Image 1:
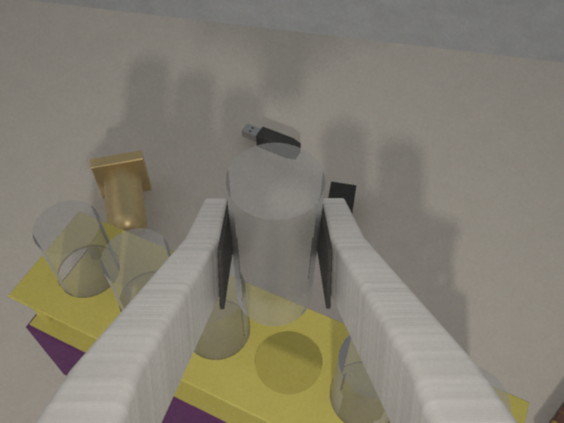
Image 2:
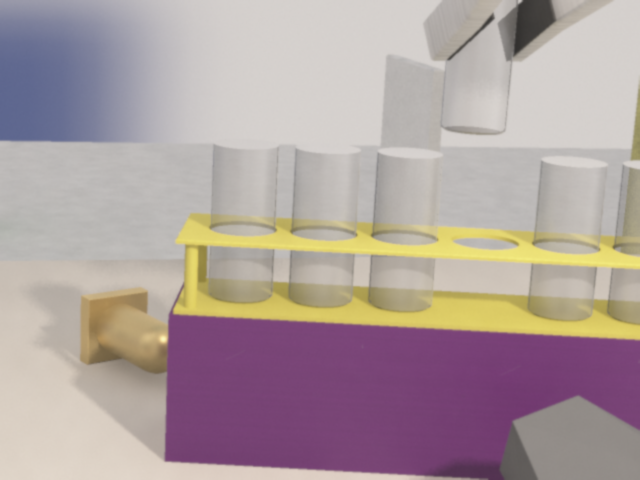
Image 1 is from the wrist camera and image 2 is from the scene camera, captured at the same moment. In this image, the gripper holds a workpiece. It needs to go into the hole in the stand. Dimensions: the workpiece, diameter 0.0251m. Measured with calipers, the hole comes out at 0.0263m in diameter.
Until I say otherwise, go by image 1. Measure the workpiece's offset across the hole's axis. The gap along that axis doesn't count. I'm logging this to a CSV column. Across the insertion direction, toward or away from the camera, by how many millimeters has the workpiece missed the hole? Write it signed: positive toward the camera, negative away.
-6.6
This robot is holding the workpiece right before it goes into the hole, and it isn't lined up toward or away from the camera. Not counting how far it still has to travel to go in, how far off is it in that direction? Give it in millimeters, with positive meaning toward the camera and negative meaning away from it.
-6.6 mm
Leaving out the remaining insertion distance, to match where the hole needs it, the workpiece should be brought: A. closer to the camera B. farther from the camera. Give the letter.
A
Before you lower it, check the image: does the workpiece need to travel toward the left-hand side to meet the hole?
No
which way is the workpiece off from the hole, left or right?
left
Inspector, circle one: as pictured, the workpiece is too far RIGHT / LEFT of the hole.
Left
